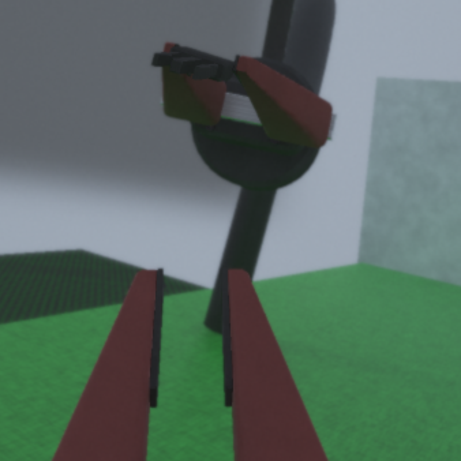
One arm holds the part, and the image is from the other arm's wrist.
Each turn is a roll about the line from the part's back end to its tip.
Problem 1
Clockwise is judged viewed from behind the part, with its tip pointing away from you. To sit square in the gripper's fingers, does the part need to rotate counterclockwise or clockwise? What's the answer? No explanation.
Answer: clockwise
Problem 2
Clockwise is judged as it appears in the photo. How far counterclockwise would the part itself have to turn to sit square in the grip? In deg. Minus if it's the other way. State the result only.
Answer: 7
